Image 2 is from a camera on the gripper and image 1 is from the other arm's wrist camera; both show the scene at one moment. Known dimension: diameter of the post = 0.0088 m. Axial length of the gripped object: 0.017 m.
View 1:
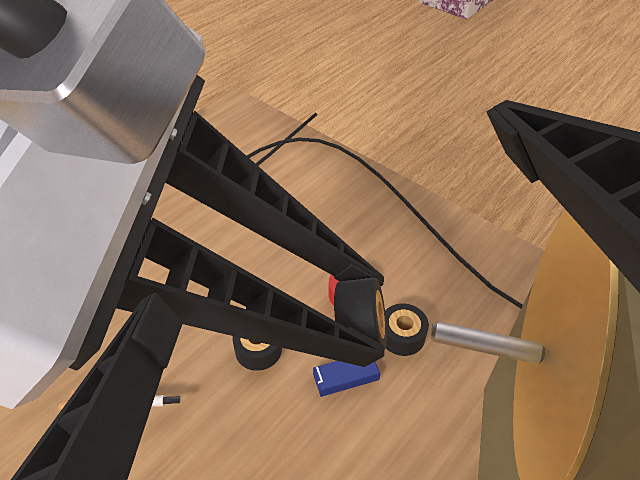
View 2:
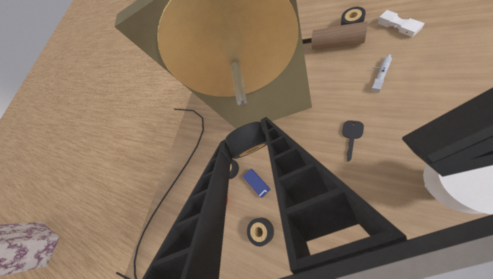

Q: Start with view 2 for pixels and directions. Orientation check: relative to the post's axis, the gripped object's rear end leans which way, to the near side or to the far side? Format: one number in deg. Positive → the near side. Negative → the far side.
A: -11
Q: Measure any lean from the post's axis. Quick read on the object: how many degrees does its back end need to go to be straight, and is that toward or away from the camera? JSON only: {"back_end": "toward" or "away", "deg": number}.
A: {"back_end": "toward", "deg": 11}
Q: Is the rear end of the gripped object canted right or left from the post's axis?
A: Right
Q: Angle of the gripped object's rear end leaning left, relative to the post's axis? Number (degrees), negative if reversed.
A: -15
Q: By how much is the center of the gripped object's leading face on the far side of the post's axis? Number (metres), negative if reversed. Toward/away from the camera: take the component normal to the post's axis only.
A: 0.003
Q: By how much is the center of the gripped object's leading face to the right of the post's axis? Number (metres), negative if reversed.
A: -0.003
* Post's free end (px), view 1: (431, 330)
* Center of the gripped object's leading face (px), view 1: (380, 314)
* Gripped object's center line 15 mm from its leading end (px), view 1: (346, 317)
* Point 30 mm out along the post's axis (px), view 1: (360, 315)
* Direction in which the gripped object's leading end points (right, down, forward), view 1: [0.96, -0.13, -0.23]
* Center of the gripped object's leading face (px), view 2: (243, 131)
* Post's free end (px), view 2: (242, 105)
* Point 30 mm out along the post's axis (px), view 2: (248, 138)
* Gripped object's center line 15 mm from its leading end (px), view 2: (251, 148)
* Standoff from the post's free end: 0.022 m
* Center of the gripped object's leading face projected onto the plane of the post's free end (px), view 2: (239, 107)
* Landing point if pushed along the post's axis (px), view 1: (432, 325)
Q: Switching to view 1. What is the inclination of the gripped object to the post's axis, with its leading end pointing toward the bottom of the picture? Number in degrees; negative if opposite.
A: -17
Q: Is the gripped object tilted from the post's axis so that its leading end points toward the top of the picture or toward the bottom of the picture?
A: Up
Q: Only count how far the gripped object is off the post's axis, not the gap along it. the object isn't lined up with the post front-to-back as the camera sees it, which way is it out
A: back, away from the camera
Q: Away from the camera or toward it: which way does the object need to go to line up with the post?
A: toward
